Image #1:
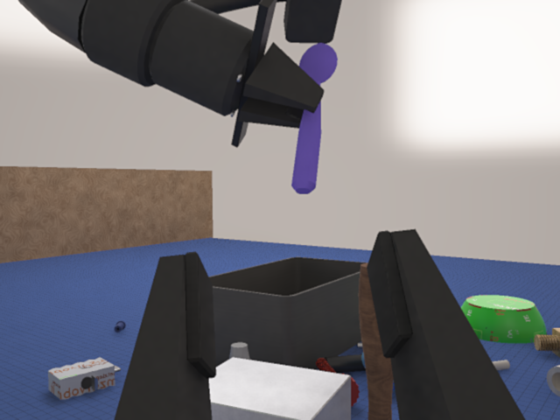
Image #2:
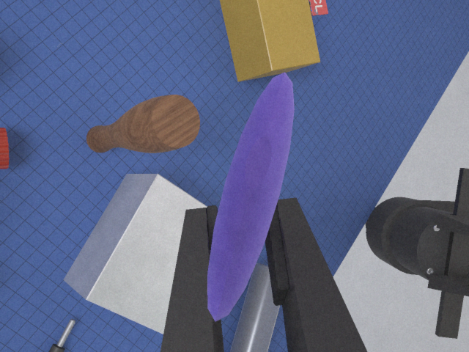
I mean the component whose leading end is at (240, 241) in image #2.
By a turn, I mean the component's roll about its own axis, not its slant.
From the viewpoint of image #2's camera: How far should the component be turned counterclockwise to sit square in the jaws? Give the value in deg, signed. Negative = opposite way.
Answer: 22.2

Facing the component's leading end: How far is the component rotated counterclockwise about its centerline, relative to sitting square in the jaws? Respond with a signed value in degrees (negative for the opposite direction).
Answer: 22.2

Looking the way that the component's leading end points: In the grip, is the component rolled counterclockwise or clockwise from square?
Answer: clockwise
